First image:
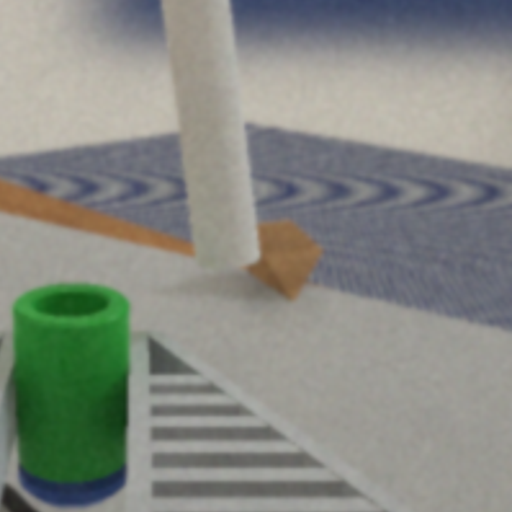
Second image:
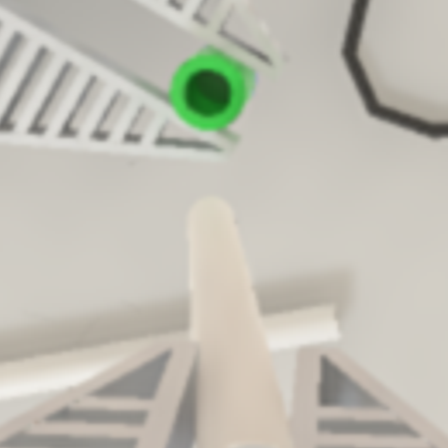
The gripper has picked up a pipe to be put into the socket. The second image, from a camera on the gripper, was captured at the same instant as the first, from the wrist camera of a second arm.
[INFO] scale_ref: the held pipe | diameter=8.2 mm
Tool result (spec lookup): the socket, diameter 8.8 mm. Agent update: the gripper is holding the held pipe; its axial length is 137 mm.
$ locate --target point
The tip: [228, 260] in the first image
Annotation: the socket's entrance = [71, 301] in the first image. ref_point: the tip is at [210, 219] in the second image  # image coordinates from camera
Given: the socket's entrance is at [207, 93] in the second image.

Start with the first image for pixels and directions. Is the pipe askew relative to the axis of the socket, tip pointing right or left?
Right
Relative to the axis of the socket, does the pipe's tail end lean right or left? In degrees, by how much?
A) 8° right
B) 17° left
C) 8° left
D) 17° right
C
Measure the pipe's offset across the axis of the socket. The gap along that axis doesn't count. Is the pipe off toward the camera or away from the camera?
away from the camera
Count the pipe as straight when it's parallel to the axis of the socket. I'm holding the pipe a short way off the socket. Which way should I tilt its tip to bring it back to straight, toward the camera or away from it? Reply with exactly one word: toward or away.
away
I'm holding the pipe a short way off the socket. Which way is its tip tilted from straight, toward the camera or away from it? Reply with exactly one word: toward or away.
toward
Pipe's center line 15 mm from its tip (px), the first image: [213, 145]
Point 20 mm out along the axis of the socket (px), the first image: [67, 133]
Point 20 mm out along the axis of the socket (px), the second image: [193, 109]
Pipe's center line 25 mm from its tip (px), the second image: [214, 242]
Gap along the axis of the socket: 1 mm
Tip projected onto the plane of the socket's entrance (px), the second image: [211, 218]
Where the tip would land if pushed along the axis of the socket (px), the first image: [227, 268]
